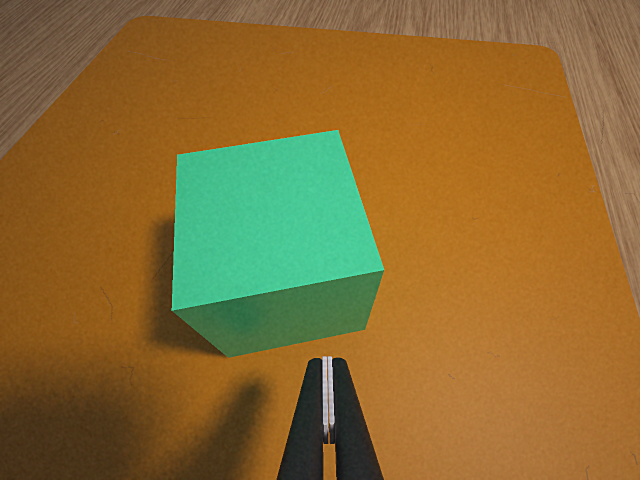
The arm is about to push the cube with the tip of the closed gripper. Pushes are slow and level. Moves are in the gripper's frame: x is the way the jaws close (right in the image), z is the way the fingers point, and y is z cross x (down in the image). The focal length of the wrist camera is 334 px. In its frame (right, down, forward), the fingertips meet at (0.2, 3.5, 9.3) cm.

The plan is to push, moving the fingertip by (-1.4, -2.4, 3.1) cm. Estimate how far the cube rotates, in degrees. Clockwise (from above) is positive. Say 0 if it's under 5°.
0

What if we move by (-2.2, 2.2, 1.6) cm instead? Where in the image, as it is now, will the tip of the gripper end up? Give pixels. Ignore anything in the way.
(264, 384)

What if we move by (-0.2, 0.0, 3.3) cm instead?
(320, 303)
